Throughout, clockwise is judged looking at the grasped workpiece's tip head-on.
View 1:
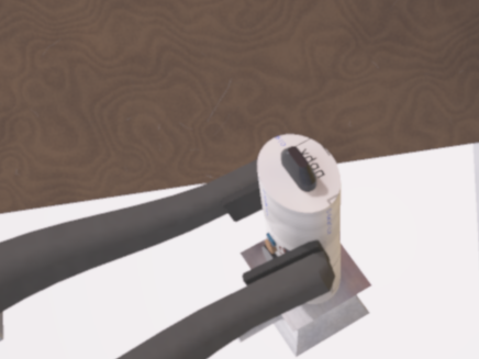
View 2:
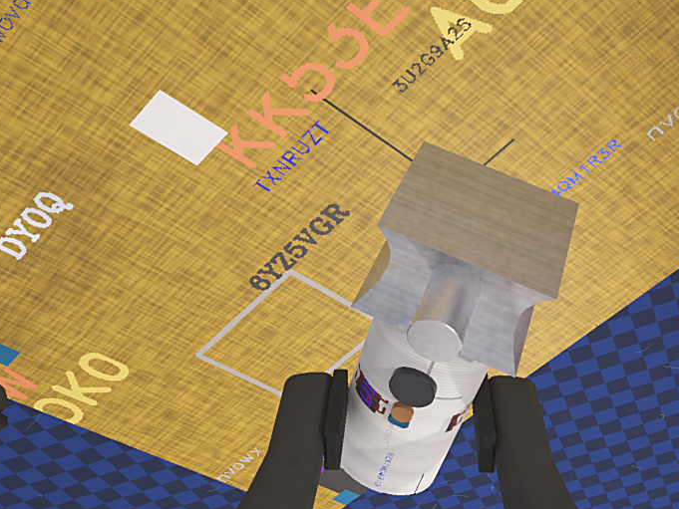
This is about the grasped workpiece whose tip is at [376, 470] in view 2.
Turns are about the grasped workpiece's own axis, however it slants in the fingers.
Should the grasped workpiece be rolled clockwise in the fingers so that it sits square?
yes
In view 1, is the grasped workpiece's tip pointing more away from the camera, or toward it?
toward
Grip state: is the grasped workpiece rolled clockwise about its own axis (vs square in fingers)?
no
